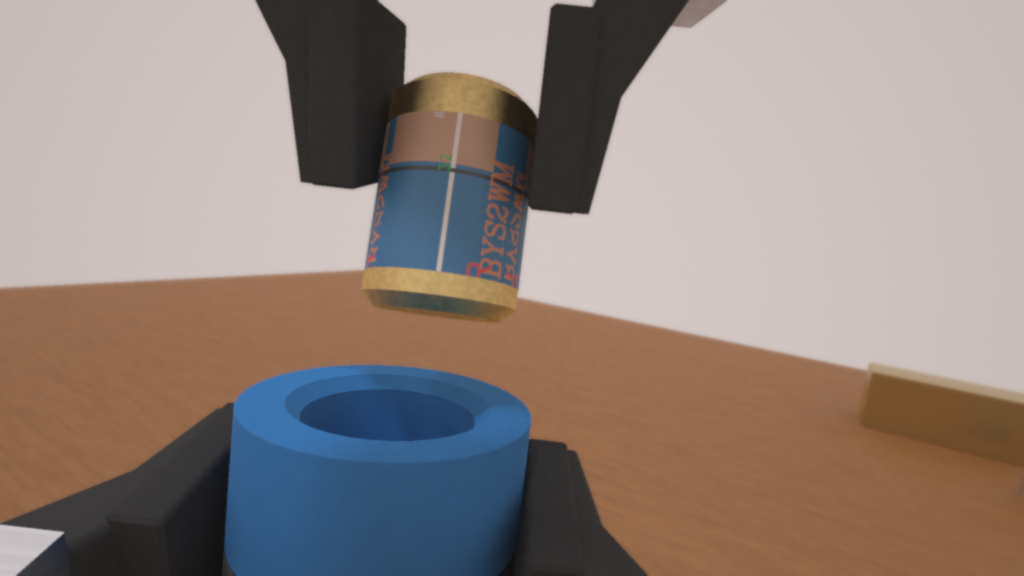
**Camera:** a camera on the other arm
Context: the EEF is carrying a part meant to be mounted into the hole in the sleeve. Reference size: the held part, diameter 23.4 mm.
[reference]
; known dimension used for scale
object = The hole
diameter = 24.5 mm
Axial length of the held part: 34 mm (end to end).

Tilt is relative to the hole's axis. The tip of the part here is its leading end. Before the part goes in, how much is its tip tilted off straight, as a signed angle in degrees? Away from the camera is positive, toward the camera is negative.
-11°
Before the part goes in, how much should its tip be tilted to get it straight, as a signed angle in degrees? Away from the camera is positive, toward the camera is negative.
+11°
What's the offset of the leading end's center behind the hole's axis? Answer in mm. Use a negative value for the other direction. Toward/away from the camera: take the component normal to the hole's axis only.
+5
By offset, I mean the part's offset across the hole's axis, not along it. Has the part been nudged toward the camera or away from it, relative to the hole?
Away from it
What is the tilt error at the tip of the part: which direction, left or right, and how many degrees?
Left, 2°
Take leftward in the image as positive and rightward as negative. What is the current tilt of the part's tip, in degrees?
2°
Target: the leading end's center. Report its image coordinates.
[438, 314]
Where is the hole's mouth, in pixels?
[392, 401]
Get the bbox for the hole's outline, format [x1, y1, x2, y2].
[300, 377, 476, 434]
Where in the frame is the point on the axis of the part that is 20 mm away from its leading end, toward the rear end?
[455, 187]
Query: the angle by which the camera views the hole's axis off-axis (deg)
72
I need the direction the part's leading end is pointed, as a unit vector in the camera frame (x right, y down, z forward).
[-0.12, 0.99, -0.11]
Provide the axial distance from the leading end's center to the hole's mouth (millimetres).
12
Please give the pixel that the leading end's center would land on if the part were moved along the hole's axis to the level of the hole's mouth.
[429, 394]
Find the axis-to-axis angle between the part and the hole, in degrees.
12
